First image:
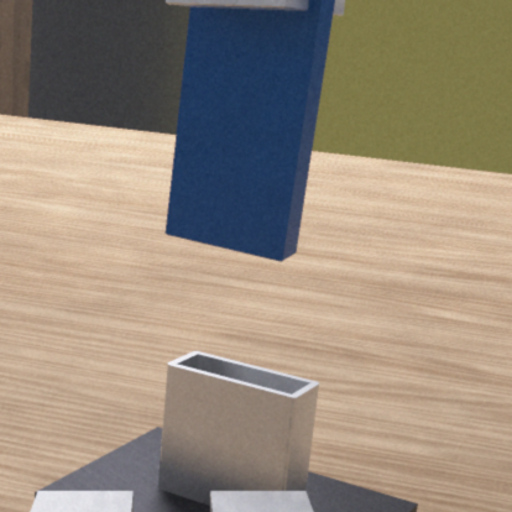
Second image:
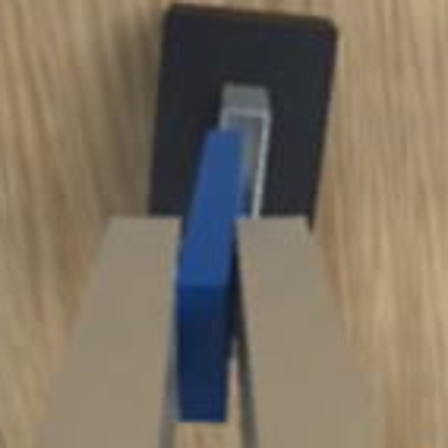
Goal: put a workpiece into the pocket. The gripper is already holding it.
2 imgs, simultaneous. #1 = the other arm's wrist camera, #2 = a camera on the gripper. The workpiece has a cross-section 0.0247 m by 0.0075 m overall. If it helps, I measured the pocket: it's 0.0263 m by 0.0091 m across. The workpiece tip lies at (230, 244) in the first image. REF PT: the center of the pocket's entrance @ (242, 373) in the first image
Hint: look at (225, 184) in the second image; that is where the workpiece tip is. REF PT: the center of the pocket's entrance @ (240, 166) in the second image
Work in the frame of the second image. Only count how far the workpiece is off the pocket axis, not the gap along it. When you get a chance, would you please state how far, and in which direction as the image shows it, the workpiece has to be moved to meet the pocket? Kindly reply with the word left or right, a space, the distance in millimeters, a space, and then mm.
right 3.3 mm
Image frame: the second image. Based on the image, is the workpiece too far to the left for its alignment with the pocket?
Yes
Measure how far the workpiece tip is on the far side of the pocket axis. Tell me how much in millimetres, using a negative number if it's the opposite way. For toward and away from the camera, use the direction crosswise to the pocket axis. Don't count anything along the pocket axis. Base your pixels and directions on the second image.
-4.1
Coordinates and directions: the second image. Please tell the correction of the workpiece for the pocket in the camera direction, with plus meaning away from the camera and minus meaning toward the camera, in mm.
+4.1 mm
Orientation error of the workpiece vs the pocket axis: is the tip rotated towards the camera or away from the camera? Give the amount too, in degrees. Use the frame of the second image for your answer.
3° towards
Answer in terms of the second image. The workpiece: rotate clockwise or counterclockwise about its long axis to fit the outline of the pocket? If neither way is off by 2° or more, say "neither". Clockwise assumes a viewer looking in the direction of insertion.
Clockwise
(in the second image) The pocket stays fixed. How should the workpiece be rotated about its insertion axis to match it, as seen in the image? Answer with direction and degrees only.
clockwise 5 degrees
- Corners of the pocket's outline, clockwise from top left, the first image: (175, 363), (197, 353), (311, 382), (291, 394)
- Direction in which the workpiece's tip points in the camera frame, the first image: [-0.11, 0.93, 0.36]
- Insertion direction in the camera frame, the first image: [-0.08, 0.95, 0.31]
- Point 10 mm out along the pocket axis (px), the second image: (240, 178)
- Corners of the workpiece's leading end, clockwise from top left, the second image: (208, 129), (243, 130), (242, 236), (208, 235)
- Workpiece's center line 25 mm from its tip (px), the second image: (219, 231)
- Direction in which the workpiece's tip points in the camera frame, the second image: [0.07, -0.29, 0.95]
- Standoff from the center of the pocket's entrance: 26.5 mm
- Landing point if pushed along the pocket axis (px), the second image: (227, 150)
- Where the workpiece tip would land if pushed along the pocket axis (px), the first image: (217, 373)
